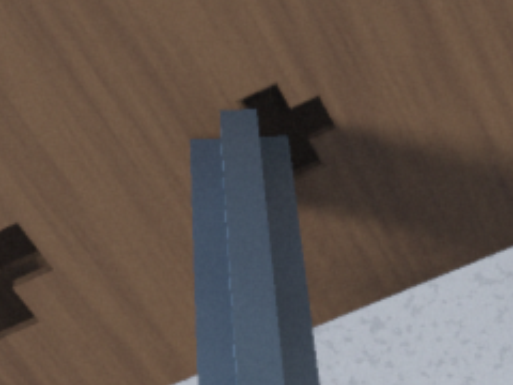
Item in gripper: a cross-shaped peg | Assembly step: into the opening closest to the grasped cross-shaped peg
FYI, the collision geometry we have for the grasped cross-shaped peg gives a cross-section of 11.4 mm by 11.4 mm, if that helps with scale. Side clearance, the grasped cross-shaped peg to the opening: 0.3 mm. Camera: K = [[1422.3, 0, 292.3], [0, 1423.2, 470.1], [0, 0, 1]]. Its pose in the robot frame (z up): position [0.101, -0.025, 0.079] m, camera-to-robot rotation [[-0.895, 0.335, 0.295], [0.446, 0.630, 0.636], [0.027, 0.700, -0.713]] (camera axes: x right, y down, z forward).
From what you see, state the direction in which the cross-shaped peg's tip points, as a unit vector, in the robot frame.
[0.05, 0.00, -1.00]

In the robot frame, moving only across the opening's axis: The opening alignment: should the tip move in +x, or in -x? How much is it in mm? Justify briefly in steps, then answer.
Move right ≈ 5.0 mm, along [-0.90, 0.44, 0.00]
Move away from the camera ≈ -2.2 mm, along [0.44, 0.90, 0.00]
x: 5.0 × -0.9 + -2.2 × 0.44 = -5.5 mm
Answer: -x, 5.5 mm

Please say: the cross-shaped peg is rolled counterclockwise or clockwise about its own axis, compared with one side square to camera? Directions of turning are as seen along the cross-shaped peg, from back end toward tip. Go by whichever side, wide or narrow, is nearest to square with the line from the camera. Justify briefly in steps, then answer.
Across its tip, its midline runs from [190, 155] to [287, 151]
Square to the camera, that would run from [190, 157] to [287, 150]
So it's rolled about 3° clockwise
Answer: Clockwise

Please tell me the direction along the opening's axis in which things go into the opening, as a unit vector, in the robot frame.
[0.00, 0.00, -1.00]

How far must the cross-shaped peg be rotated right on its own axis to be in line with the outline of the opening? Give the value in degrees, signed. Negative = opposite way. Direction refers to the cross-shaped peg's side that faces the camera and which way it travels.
-26

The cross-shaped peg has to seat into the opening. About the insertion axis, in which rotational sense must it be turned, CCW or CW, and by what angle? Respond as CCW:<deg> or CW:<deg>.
CCW:26

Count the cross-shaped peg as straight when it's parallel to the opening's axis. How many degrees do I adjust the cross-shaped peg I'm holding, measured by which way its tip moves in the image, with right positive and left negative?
2°

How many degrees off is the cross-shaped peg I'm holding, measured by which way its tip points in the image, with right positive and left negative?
-2°

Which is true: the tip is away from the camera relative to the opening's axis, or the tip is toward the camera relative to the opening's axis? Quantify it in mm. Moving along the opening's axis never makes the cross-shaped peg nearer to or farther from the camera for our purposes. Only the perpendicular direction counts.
Away, 2.2 mm

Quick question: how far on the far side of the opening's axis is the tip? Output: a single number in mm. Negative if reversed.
2.2

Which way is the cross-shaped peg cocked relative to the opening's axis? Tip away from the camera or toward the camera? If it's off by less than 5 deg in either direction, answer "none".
none
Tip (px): [239, 153]
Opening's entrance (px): [281, 134]
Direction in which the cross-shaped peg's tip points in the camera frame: [-0.07, -0.68, 0.73]
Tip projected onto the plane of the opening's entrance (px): [239, 151]
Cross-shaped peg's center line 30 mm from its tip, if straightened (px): [239, 313]
